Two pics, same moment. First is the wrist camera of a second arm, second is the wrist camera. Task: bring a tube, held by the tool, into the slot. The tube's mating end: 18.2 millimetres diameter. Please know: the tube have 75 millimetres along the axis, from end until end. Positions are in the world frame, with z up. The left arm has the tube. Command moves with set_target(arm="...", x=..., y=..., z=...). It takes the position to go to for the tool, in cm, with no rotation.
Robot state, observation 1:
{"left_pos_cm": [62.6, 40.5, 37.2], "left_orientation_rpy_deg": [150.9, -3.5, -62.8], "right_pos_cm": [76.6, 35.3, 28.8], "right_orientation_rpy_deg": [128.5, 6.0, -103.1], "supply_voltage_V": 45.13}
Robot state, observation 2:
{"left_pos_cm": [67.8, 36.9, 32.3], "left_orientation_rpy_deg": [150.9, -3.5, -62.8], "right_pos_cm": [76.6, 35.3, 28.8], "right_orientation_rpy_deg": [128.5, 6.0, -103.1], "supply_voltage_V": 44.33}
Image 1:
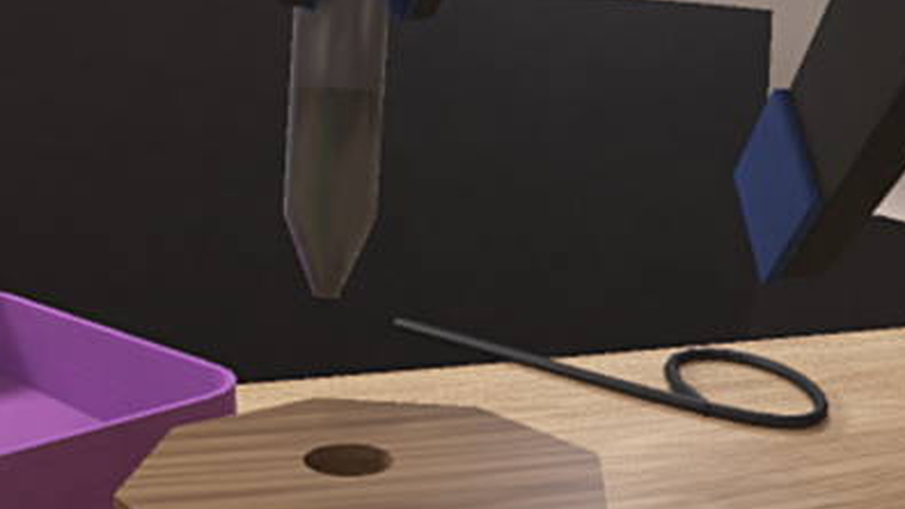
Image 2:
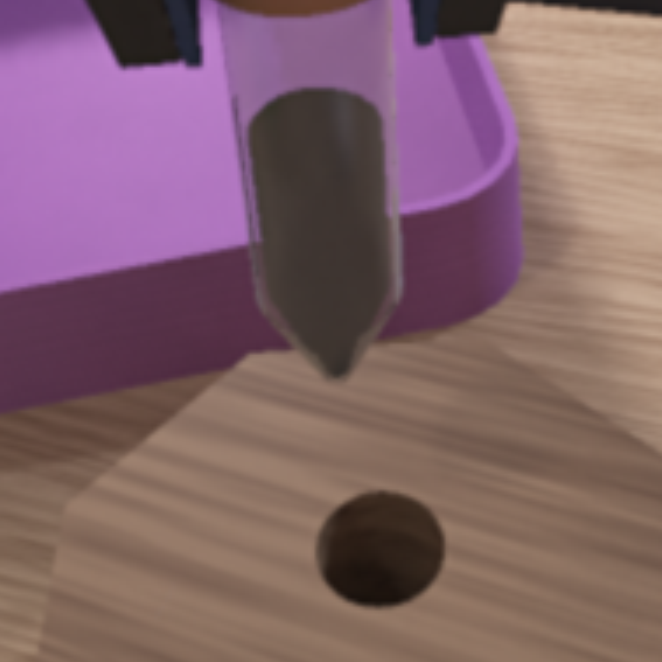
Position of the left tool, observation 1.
[62.6, 40.5, 37.2]
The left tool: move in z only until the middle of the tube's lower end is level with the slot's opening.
set_target(arm="left", x=67.8, y=36.9, z=28.9)
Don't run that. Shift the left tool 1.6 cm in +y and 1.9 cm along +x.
set_target(arm="left", x=69.7, y=38.5, z=32.3)
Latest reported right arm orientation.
[128.5, 6.0, -103.1]
